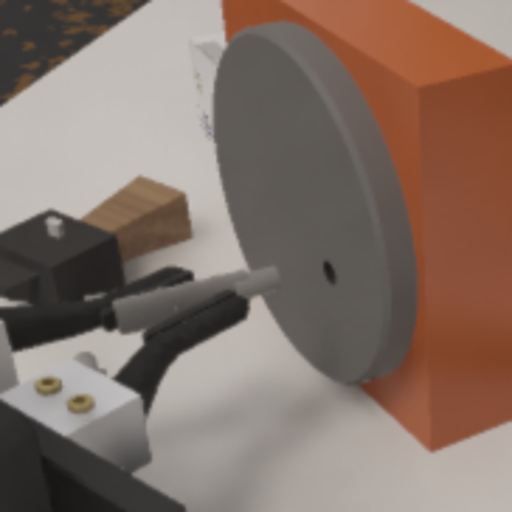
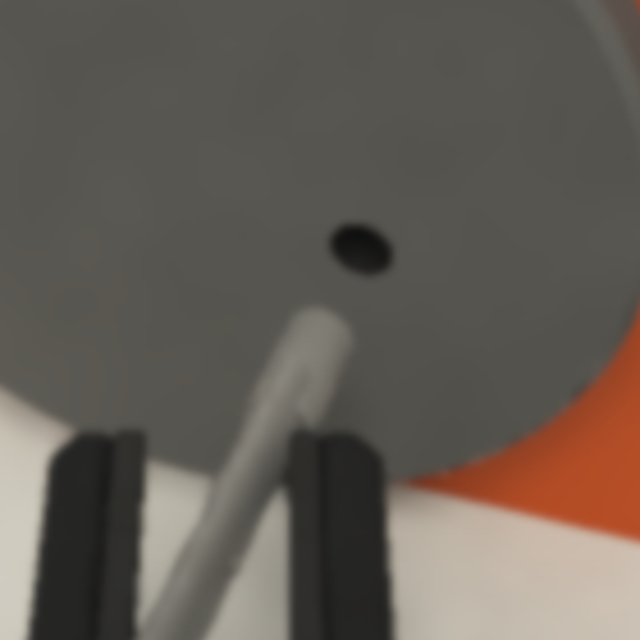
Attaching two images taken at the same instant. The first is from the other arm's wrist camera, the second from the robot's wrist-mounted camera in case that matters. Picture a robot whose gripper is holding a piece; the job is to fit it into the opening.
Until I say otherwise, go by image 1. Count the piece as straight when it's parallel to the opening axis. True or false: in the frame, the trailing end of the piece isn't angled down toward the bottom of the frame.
True
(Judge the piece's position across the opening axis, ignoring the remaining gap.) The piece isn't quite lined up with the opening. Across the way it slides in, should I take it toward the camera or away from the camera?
away
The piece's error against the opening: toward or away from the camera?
Toward
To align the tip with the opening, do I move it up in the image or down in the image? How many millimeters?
down, 1.9 mm
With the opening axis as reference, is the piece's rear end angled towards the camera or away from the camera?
away
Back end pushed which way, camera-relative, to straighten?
Toward the camera.
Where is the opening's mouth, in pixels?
(329, 272)
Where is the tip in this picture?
(276, 278)
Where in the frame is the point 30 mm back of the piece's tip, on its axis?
(124, 316)
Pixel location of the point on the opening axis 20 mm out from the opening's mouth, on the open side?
(237, 301)
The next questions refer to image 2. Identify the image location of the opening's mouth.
(361, 249)
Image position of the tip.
(322, 333)
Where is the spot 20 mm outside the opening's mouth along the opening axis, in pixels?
(288, 447)
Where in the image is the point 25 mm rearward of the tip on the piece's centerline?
(183, 614)
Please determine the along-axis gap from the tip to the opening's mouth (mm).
11.4 mm
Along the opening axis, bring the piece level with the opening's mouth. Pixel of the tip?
(362, 227)
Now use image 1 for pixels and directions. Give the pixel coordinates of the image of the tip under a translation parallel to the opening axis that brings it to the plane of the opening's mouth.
(328, 262)
